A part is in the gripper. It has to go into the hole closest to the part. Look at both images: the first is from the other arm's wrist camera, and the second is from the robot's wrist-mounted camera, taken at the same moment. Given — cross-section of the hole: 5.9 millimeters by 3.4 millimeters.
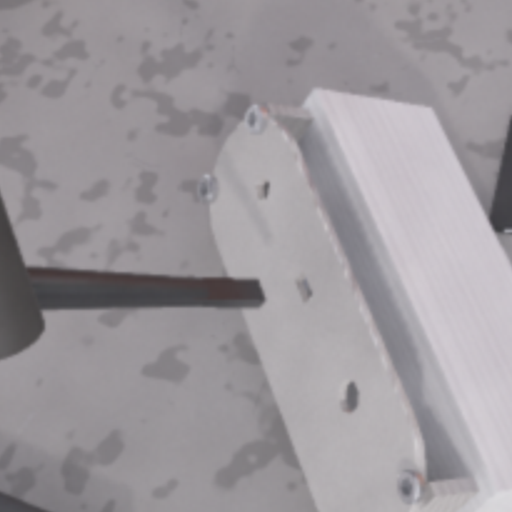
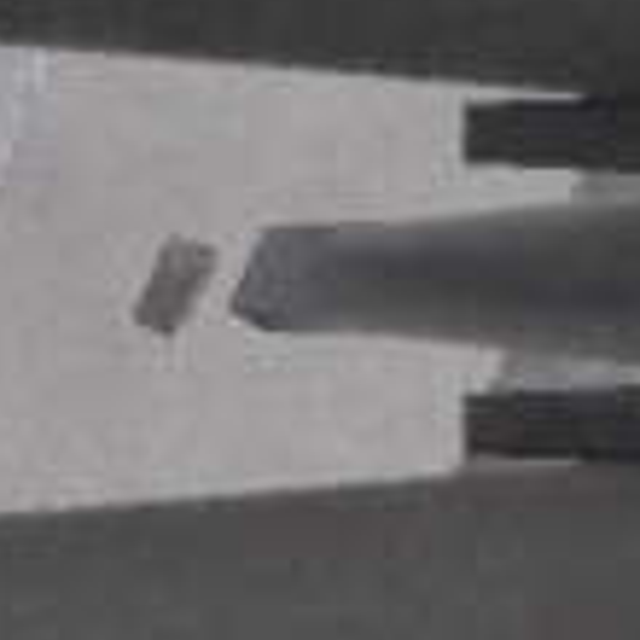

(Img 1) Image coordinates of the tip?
[259, 293]

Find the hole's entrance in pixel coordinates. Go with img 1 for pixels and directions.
[303, 287]

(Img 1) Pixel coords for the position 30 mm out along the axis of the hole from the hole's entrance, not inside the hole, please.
[165, 284]

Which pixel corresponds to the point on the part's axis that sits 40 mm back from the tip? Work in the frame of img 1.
[55, 288]

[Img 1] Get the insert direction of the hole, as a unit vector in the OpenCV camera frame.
[0.68, 0.02, 0.73]

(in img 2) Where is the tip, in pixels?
[263, 279]

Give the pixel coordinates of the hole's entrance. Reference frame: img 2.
[176, 286]

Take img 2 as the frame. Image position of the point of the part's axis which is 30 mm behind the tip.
[515, 279]

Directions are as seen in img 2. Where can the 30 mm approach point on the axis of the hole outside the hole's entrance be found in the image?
[397, 287]

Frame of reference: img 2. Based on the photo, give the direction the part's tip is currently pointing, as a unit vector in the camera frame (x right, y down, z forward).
[-0.51, 0.00, 0.86]

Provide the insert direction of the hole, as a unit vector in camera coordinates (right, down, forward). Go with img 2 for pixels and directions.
[-0.51, 0.00, 0.86]

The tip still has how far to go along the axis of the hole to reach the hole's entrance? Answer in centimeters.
1.00 cm

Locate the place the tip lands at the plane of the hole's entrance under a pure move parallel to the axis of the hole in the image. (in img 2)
[196, 279]

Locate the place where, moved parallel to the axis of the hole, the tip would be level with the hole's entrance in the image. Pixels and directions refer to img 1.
[303, 294]

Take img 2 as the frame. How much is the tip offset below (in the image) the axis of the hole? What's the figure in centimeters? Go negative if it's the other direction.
-0.04

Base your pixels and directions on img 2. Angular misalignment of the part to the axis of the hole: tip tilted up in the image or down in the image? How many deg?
0 degrees

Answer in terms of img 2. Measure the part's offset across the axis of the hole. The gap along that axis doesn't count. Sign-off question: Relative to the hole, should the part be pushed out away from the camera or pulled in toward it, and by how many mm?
In toward the camera, 1.3 mm

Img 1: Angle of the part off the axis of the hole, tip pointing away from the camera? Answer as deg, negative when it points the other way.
0
